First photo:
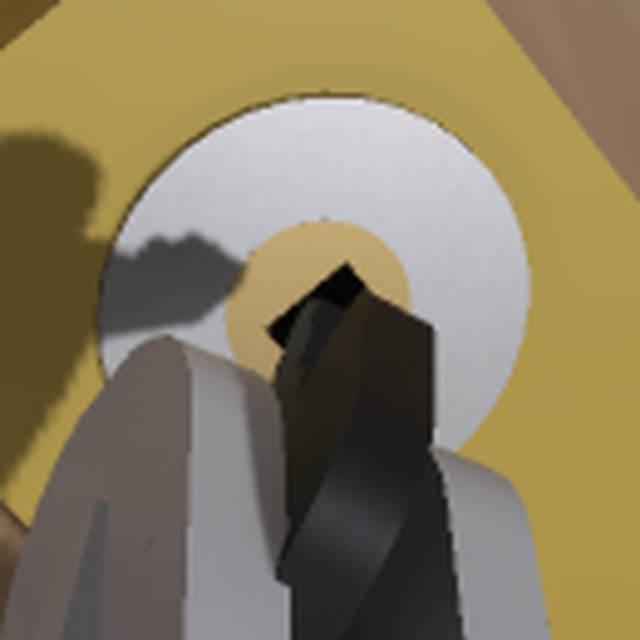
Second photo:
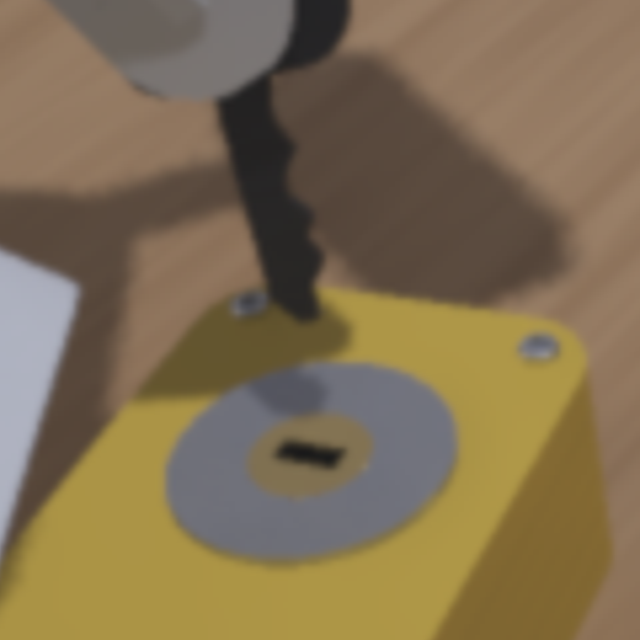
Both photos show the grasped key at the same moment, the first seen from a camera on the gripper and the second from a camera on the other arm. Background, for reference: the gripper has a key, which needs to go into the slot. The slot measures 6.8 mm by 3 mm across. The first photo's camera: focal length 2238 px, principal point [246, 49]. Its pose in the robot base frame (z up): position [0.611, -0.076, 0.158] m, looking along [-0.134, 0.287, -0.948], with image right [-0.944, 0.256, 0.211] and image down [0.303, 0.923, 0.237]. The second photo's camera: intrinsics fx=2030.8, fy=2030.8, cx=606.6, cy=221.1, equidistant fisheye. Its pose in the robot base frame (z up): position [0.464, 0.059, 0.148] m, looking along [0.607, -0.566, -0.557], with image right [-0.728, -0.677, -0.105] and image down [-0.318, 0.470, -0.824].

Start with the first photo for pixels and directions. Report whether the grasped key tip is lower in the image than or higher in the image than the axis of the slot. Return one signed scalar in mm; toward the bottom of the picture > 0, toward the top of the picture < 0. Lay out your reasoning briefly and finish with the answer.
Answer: Tip at [320, 319], slot at [318, 311]
Gap along the axis ≈ 12.4 mm
Pushed straight in, it lands at [272, 251]
Its miss has a component of 63.5 px toward the top of the picture
Scale that way ≈ 14.86 px/mm
Offset = 63.5 / 14.86 = 4.3 mm
Final answer: -4.3

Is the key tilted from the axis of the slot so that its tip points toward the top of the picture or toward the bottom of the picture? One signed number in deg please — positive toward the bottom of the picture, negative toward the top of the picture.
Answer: 3

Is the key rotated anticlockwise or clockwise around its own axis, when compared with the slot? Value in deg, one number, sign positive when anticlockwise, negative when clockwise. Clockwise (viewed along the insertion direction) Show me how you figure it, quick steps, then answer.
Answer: Across its tip, its midline runs from [301, 310] to [338, 329]
Matched to the slot, that would run from [307, 304] to [332, 335]
So it's rolled about 25° anticlockwise
Final answer: 25

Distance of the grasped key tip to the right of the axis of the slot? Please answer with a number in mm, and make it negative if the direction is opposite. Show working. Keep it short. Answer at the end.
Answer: Tip at [320, 319], slot at [318, 311]
Gap along the axis ≈ 12.4 mm
Pushed straight in, it lands at [272, 251]
Its miss has a component of 46.3 px to the left
Scale that way ≈ 15.34 px/mm
Offset = 46.3 / 15.34 = 3.0 mm
Final answer: -3.0

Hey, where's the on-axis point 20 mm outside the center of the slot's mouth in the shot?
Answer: [405, 436]

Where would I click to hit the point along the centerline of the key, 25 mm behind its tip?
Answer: [293, 486]

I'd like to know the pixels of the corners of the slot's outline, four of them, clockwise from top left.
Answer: [263, 329], [346, 260], [373, 293], [291, 361]

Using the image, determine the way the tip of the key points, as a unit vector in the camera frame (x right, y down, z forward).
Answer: [0.08, -0.20, 0.98]

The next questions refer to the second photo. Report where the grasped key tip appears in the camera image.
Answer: [311, 317]

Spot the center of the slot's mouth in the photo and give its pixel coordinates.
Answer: [309, 454]

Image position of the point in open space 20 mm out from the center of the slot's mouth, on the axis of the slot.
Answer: [266, 283]

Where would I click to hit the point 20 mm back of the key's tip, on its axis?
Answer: [255, 113]

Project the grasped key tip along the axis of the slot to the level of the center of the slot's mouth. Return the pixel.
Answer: [335, 420]

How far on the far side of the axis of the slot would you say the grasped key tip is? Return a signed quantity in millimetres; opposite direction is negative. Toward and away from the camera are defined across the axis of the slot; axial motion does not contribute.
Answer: 4.1

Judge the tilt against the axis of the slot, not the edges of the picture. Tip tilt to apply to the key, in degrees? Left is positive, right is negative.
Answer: +2°

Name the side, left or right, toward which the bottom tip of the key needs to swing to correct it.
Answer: left
